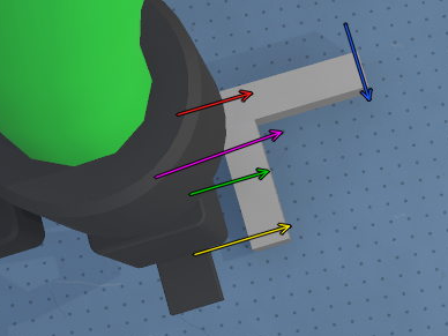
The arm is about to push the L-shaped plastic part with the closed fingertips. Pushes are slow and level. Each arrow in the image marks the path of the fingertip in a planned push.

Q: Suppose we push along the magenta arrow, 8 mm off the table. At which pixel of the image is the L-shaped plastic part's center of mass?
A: [274, 134]

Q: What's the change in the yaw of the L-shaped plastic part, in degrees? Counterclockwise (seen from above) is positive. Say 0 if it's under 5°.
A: 0
